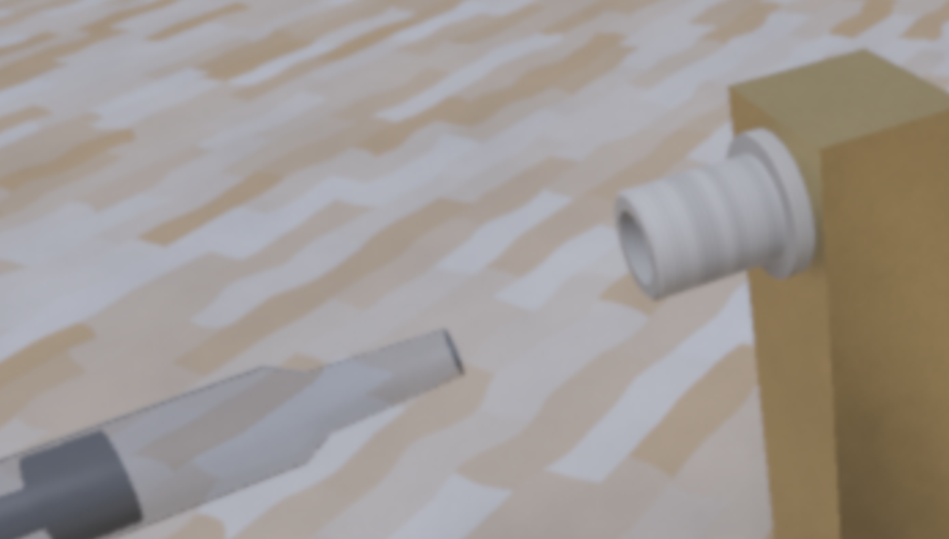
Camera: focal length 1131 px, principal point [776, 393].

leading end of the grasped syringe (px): [454, 352]
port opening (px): [635, 247]
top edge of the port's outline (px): [623, 210]
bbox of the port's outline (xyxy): [619, 210, 651, 284]
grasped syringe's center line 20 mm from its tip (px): [236, 433]
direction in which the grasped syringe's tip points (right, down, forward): [0.85, -0.37, 0.37]
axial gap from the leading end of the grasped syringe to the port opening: 19.4 mm
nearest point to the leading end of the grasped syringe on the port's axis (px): [441, 309]
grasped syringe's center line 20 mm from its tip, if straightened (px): [234, 425]
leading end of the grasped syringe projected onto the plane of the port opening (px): [642, 289]

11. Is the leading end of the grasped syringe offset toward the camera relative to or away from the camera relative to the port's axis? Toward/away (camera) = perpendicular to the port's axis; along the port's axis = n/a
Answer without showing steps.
away

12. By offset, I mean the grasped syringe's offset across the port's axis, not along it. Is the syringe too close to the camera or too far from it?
Too far

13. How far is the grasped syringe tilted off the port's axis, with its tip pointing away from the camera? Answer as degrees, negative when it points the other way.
2

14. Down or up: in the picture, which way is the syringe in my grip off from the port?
down
